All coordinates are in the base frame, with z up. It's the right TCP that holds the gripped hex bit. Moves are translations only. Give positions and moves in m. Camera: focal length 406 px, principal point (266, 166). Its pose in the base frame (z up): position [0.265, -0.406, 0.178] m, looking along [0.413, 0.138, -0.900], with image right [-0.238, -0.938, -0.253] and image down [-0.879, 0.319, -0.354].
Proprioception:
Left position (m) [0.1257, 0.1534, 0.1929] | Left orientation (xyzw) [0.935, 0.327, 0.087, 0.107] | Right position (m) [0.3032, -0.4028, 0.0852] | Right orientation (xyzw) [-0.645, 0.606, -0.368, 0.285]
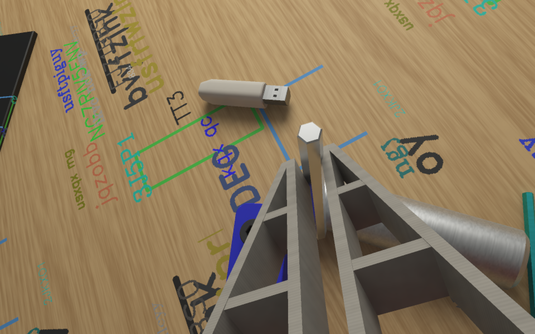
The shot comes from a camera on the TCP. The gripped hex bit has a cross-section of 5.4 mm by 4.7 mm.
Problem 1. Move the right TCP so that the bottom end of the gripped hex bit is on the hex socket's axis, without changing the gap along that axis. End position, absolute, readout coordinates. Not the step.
[0.3119, -0.3770, 0.0852]

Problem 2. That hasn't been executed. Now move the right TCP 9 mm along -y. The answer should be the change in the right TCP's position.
[0.0000, -0.0090, 0.0000]
